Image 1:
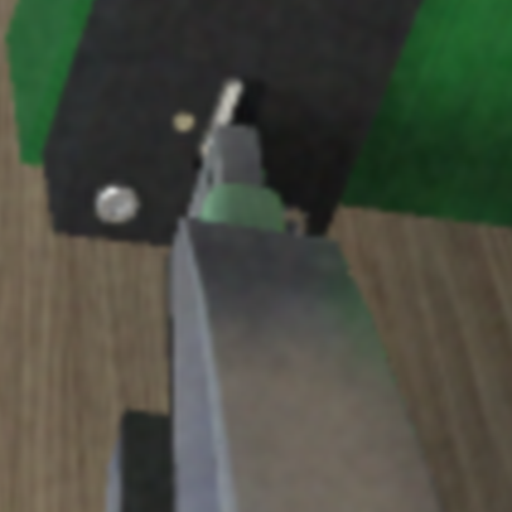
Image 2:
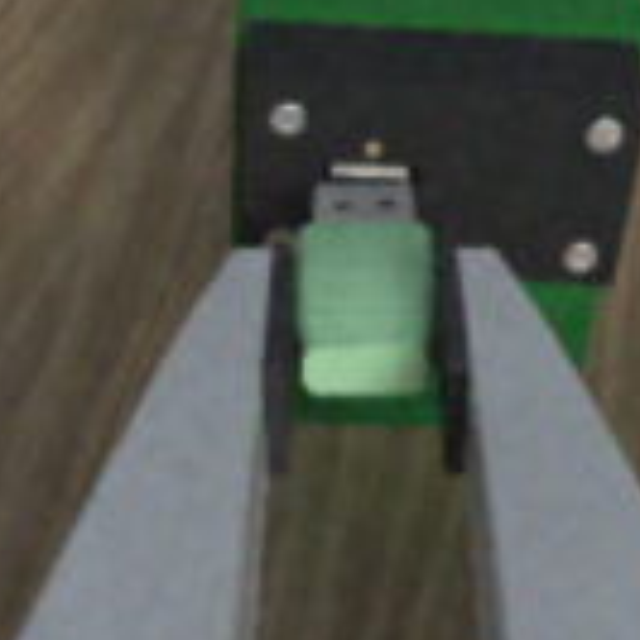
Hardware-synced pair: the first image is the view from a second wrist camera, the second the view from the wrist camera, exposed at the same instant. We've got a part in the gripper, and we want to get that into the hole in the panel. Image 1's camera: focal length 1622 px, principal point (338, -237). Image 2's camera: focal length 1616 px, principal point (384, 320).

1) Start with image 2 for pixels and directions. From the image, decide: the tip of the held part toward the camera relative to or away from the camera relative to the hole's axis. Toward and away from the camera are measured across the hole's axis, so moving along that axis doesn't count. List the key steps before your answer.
Image 2: tip at (363, 199), hole at (369, 181)
Image 1: tip at (222, 171), hole at (230, 127)
Let g be the gap along the axis, d the offset away from image 2's camera, and s the offset to the right in image 2
s ≈ -0.8 mm
In image 2 it looks 2.3 mm out along the axis: 0.58 g + 0.82 d = 2.3
In image 1 it looks -2.2 mm across the axis (right is positive): 0.89 d + 0.46 s = -2.2
Solving: g = 6.9 mm, d = -2.1 mm
=> toward
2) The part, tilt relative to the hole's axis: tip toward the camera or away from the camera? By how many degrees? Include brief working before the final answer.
Tip at (363, 199)
30 mm back along its center line: (364, 327)
If it were straight, that would be at (367, 357)
The difference has a component of 28.1 px toward the camera
At about 6.79 px/mm, that's 28.1 / 6.79 = 4.1 mm
Its tail end leans asin(4.1 / 30) = 8° that way, so its tip points away from the camera
=> away, 8°
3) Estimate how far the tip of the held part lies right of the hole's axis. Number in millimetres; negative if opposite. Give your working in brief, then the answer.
Tip at (363, 199), hole at (369, 181)
Gap along the axis ≈ 6.8 mm
Pushed straight in, it lands at (363, 168)
Its miss has a component of 5.9 px left
Scale that way ≈ 7.77 px/mm
Offset = 5.9 / 7.77 = 0.8 mm
=> -0.8
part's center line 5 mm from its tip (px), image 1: (225, 202)
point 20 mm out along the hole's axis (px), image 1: (270, 251)
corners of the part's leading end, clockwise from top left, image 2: (315, 184), (411, 183), (411, 215), (316, 215)
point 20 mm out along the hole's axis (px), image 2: (371, 277)
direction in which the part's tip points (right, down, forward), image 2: [-0.02, -0.53, 0.84]
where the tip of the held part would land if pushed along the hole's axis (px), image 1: (210, 131)
